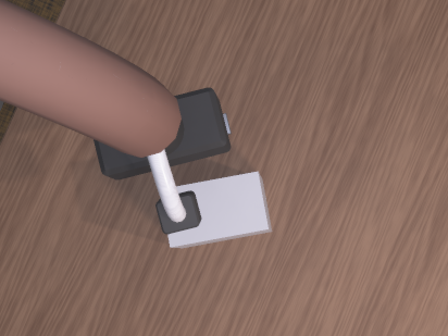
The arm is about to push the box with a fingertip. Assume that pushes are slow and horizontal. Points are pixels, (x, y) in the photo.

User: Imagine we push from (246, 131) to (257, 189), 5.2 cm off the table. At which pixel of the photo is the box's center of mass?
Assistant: (218, 211)

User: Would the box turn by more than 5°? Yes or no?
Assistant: Yes
